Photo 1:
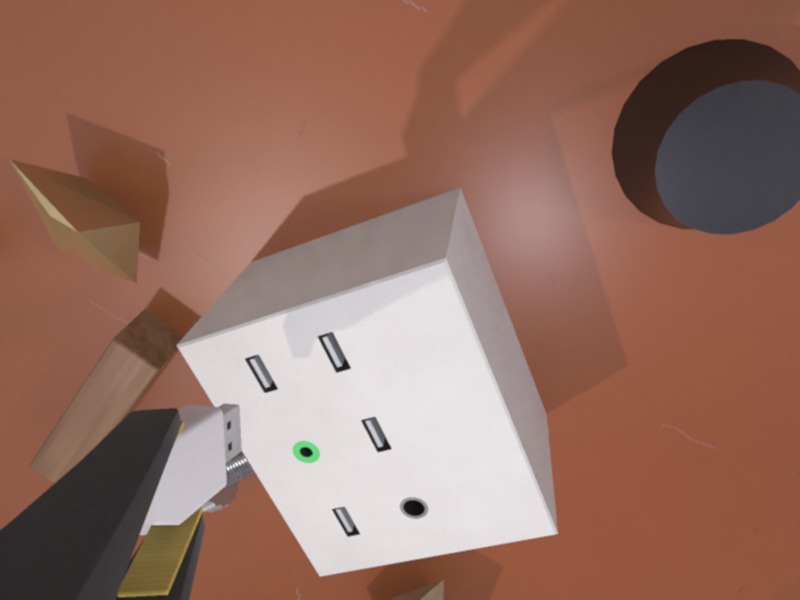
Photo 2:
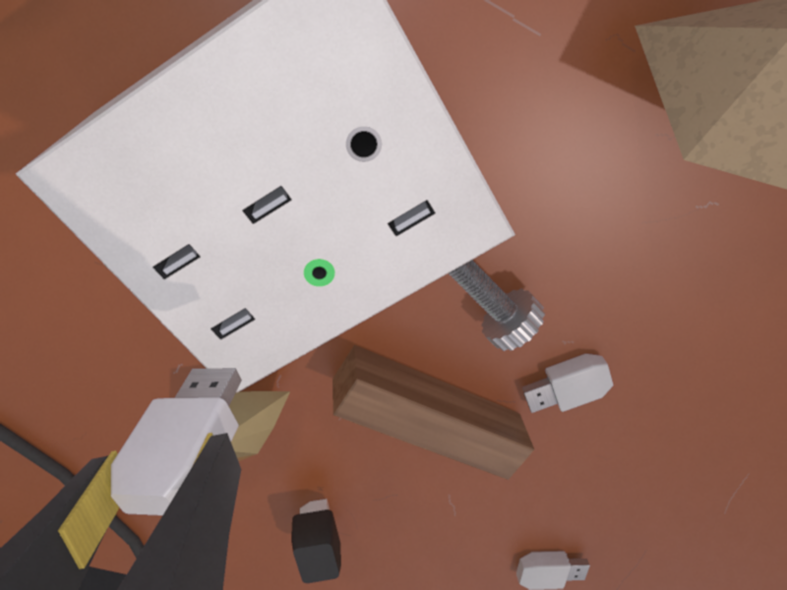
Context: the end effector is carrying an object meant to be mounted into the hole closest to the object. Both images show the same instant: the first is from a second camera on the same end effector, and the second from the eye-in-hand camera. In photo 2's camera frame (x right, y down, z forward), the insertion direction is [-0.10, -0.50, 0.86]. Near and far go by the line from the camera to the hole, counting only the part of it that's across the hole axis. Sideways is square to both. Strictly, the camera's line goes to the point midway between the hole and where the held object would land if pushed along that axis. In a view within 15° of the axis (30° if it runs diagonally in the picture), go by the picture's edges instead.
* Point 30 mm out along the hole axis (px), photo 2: [217, 392]
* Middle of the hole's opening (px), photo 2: [232, 324]
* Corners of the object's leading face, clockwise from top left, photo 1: [223, 402], [240, 404], [242, 451], [225, 449]
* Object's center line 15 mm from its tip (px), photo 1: [199, 450]
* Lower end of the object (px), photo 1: [232, 427]
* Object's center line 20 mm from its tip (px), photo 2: [180, 439]
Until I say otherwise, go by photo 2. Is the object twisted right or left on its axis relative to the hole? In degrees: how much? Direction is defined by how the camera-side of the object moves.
19° right
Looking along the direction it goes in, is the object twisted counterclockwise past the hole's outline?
No.
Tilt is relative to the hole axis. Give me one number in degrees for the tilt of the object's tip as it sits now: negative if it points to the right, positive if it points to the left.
-12°
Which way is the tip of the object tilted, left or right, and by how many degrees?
Right, 12 degrees
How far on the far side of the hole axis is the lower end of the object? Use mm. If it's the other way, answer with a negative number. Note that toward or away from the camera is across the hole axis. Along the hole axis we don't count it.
-0.9
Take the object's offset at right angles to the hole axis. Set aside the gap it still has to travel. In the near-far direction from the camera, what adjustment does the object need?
Move it farther from the camera.
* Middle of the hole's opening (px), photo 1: [261, 374]
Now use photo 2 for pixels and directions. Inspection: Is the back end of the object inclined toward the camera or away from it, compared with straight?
The back end is inclined 14° away from the camera.
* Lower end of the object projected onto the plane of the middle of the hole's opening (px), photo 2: [230, 320]
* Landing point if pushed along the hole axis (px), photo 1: [265, 373]
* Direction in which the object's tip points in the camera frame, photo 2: [0.18, -0.62, 0.76]
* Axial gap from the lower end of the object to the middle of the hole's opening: 24.2 mm
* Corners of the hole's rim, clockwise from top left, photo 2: [209, 328], [245, 307], [256, 319], [220, 340]
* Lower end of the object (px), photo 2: [217, 374]
